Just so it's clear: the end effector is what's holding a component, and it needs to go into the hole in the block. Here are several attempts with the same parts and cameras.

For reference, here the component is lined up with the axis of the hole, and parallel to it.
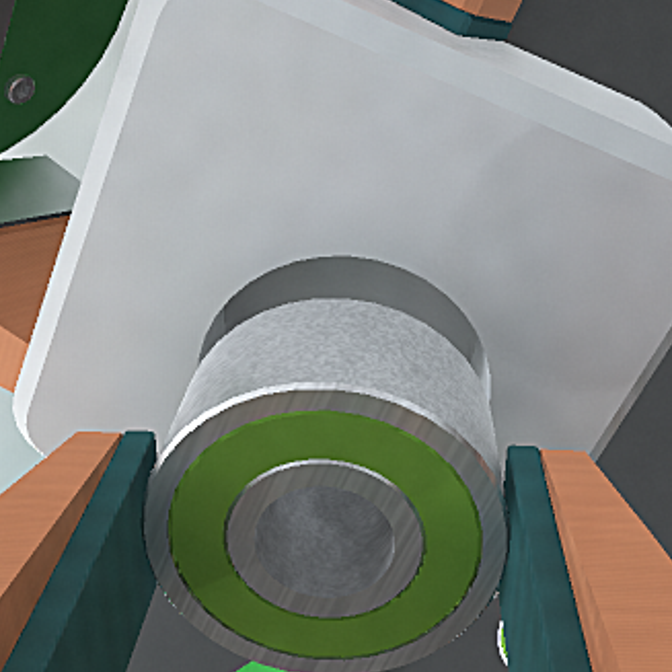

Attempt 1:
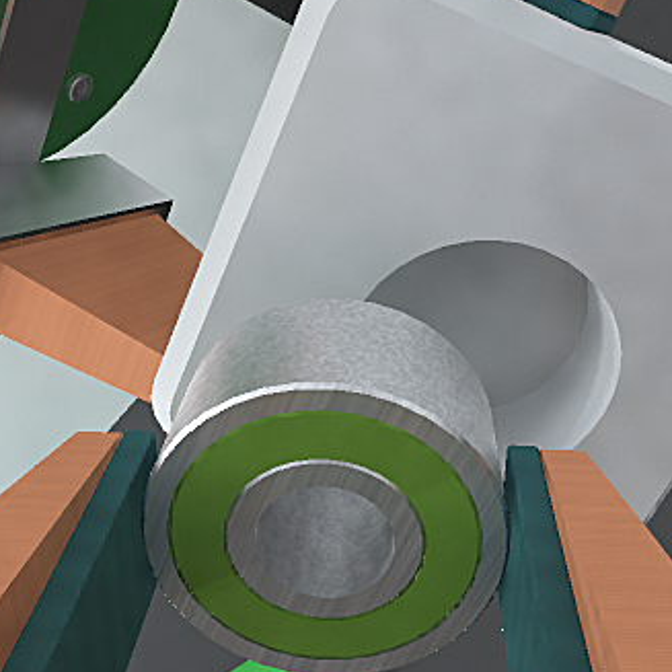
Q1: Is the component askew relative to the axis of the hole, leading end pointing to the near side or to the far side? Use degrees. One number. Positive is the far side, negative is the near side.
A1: 0.5

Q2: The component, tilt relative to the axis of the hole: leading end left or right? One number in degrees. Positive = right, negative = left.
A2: 2.9

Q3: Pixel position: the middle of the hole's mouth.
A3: (481, 368)

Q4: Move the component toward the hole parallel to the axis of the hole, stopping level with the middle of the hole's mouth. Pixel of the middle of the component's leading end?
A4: (340, 368)

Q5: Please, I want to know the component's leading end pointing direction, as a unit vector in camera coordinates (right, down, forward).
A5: [0.03, -0.34, 0.94]
